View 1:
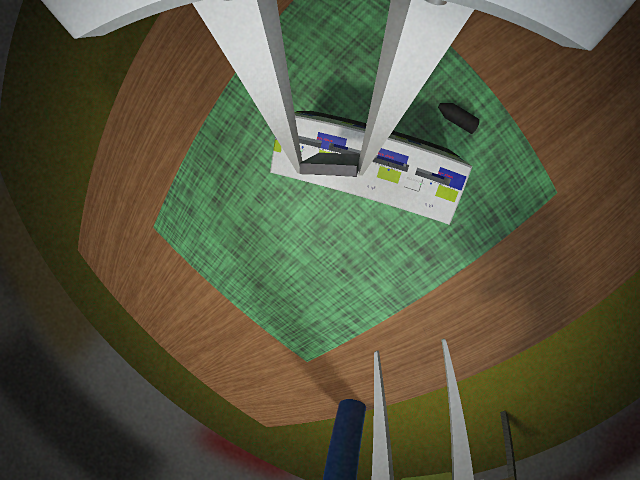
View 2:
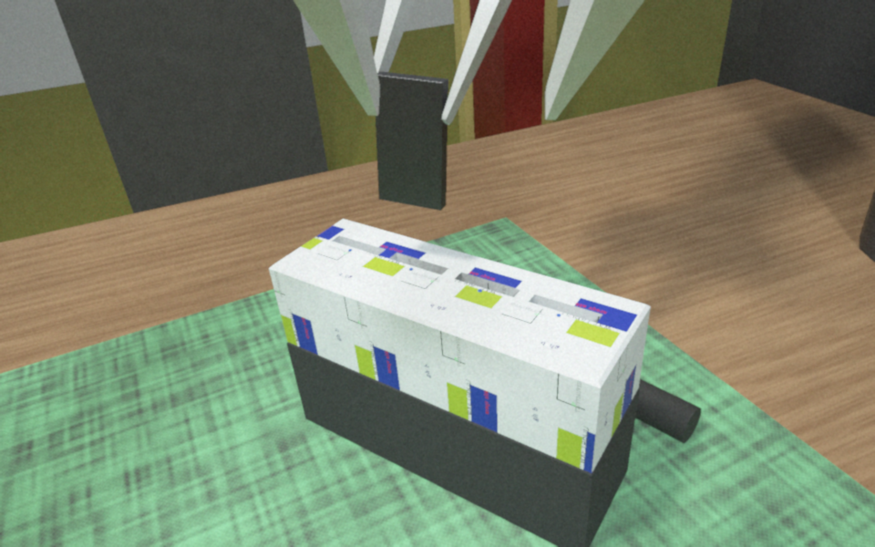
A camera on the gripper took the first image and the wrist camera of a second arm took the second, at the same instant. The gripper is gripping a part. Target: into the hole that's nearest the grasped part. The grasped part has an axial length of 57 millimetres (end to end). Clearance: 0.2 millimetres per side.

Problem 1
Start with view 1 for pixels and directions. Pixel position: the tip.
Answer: [339, 157]

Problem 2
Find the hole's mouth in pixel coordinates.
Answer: [346, 150]

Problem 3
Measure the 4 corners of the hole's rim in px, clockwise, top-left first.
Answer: [329, 142], [365, 151], [363, 159], [328, 150]

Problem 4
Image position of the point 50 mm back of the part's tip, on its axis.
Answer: [329, 167]

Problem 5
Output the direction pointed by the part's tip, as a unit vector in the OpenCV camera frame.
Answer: [0.18, -0.40, 0.90]

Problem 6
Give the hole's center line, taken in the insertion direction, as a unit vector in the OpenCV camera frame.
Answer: [0.24, -0.45, 0.86]

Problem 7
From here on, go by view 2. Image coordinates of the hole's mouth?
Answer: [418, 263]

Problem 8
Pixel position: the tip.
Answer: [412, 202]

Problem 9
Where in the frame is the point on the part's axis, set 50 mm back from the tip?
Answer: [410, 93]

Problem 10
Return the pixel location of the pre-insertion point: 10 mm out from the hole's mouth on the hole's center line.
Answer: [416, 245]

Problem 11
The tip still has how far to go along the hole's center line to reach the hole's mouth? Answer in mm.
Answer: 33.3 mm

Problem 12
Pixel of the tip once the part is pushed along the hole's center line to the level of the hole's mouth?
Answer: [418, 263]

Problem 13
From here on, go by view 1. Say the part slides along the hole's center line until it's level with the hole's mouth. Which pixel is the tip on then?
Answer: [346, 150]

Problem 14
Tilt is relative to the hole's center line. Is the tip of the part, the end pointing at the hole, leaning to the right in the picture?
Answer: No

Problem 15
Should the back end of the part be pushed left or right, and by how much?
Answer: Left, 3.4°

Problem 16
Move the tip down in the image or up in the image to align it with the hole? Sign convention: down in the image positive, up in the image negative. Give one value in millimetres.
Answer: -0.1

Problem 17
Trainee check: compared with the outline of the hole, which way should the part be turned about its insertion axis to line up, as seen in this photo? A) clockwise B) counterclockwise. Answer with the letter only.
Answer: A

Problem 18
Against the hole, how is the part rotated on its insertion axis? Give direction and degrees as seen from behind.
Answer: Anticlockwise 11.7°

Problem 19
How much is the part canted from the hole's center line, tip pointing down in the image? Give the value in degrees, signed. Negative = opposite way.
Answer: +3.2

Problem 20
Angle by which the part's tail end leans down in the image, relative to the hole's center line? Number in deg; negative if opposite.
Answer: -3.2
